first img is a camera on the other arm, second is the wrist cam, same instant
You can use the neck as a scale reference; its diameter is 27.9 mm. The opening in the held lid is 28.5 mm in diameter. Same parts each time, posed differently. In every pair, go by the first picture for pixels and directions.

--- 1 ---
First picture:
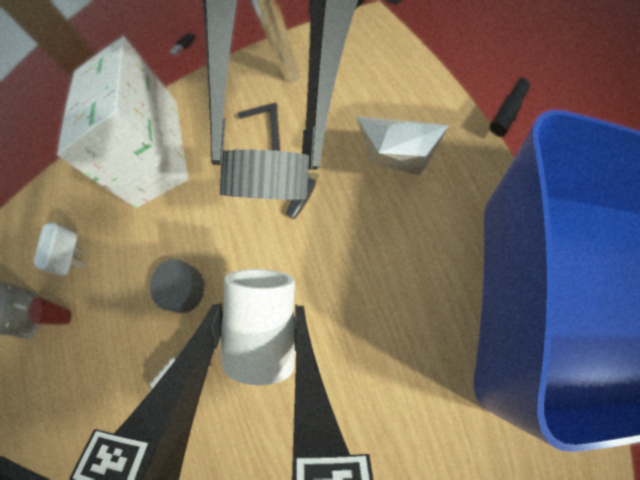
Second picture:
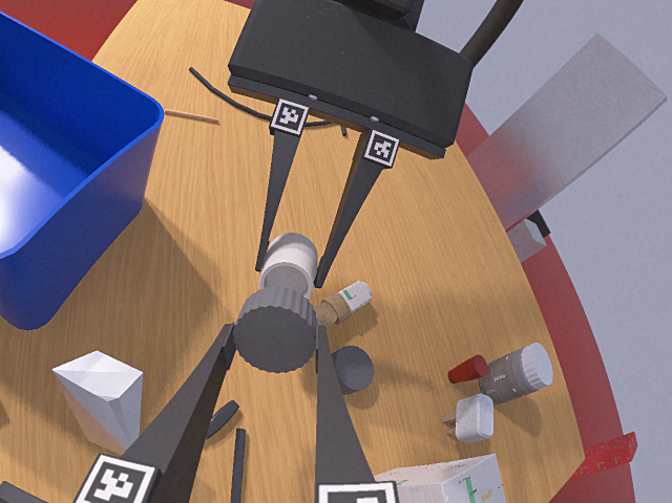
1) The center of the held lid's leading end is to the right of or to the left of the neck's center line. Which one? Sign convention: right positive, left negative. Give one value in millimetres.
0.0
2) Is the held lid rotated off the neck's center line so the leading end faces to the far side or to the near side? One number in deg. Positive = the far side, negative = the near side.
0
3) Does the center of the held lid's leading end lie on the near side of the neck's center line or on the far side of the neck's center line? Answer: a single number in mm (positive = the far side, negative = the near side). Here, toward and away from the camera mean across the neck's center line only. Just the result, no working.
0.0
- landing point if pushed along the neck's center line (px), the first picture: (259, 278)
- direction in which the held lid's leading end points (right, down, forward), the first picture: [-0.06, 0.98, 0.18]

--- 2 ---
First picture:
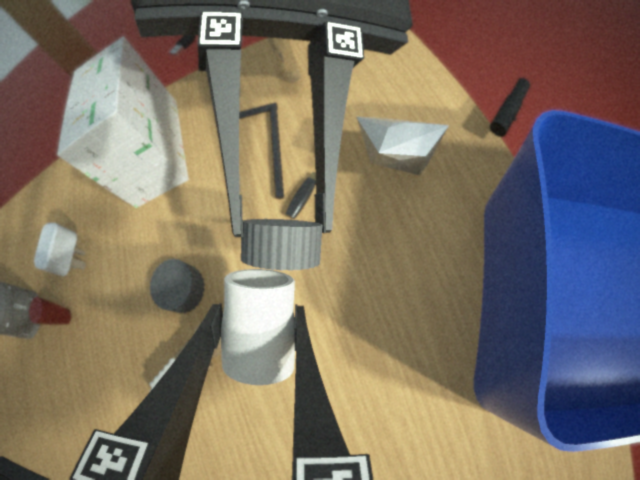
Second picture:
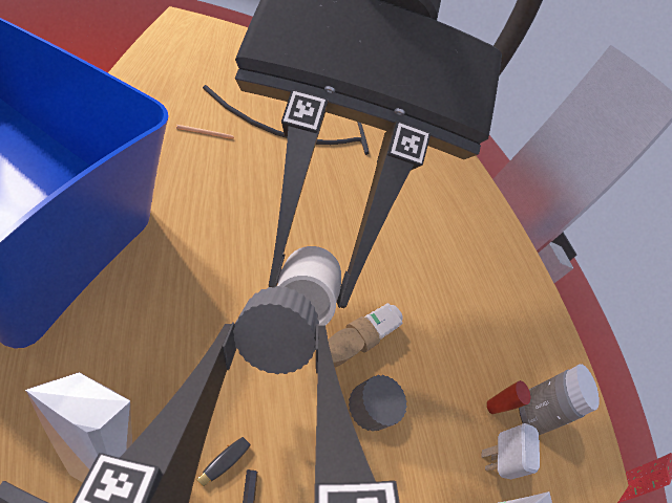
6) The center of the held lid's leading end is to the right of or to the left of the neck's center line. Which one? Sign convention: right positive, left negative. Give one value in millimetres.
8.1
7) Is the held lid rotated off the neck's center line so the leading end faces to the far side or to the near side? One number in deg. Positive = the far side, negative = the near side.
-2
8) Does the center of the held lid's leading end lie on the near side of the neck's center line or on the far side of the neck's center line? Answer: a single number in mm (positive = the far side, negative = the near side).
7.7
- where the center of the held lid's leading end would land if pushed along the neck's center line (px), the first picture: (279, 273)
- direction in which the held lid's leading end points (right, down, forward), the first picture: [-0.05, 0.99, 0.14]

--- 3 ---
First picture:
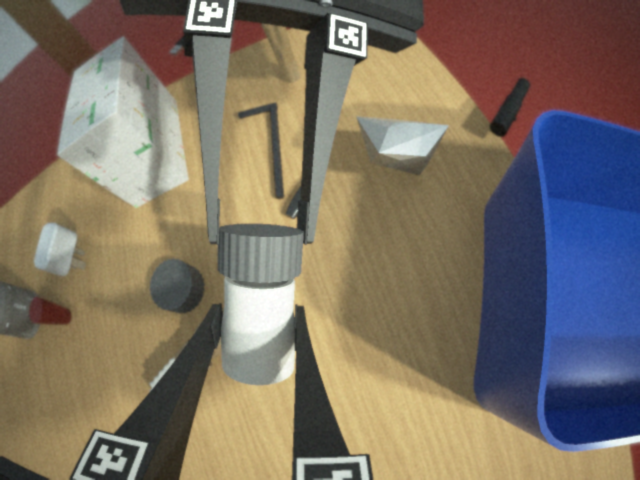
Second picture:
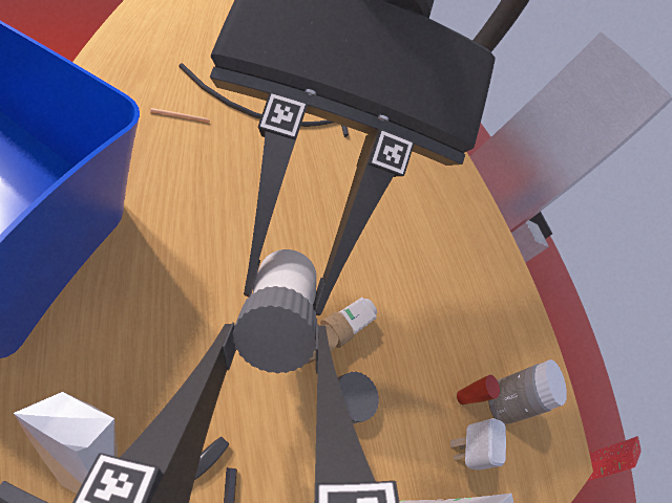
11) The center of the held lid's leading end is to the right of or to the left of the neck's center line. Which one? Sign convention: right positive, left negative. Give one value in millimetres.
-0.2
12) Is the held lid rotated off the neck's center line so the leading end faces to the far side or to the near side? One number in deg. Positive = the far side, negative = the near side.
0
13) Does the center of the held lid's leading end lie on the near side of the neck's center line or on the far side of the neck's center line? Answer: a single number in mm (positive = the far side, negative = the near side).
0.1
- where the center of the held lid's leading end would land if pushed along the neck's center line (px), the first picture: (259, 278)
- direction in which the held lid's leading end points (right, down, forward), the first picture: [-0.06, 0.98, 0.17]

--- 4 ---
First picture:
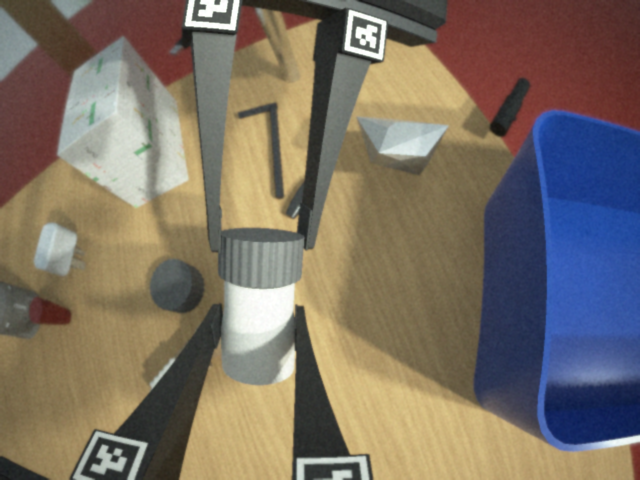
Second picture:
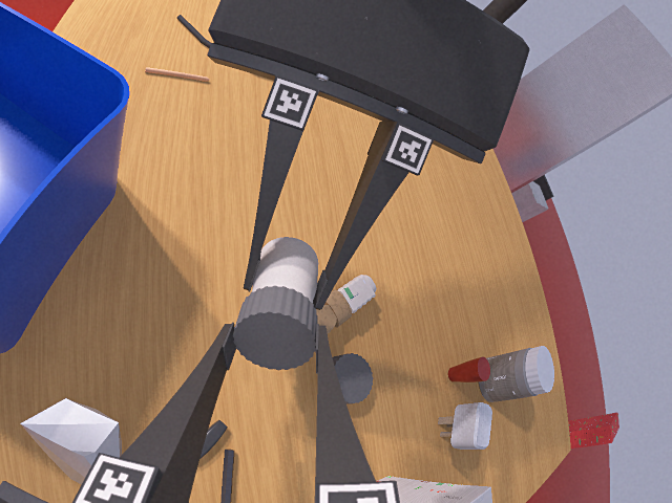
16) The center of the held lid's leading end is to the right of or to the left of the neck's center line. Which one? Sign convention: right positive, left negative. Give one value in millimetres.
0.0
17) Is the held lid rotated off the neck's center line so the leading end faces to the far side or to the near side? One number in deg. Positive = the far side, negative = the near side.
0
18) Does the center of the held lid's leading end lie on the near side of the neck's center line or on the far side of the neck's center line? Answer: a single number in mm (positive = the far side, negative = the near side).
0.0
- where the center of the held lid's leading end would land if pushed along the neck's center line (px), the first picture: (259, 278)
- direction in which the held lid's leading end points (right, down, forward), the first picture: [-0.07, 0.98, 0.17]
